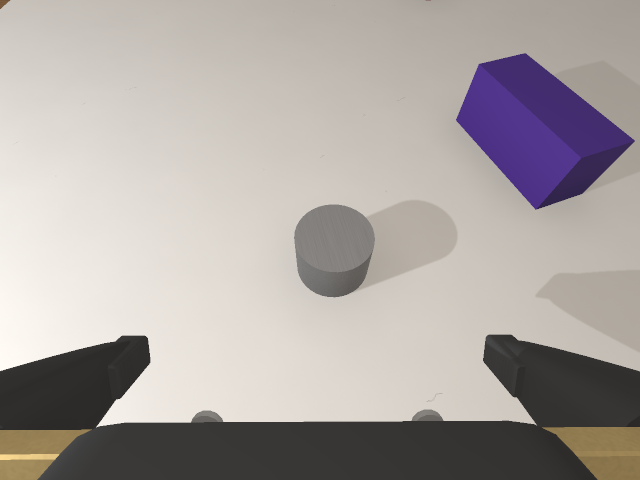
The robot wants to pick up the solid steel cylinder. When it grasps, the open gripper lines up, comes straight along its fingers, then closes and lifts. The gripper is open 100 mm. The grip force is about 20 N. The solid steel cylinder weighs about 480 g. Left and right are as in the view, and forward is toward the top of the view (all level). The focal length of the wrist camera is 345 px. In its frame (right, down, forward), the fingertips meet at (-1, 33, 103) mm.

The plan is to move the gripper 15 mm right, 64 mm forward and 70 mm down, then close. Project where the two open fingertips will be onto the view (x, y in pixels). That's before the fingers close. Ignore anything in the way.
(257, 267) and (432, 267)

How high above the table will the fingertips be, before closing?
30 mm

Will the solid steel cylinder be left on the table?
Yes

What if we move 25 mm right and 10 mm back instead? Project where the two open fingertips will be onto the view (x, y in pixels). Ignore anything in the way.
(229, 384) and (579, 382)

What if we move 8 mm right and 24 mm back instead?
(157, 443) and (538, 441)

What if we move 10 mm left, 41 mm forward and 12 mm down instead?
(165, 251) and (419, 250)

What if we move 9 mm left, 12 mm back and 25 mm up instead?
(47, 376) and (504, 374)

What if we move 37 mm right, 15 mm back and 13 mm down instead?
(275, 408) and (598, 407)

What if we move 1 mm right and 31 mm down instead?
(186, 371) and (453, 370)

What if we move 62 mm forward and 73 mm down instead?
(230, 273) and (404, 273)

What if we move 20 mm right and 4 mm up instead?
(213, 345) and (557, 344)
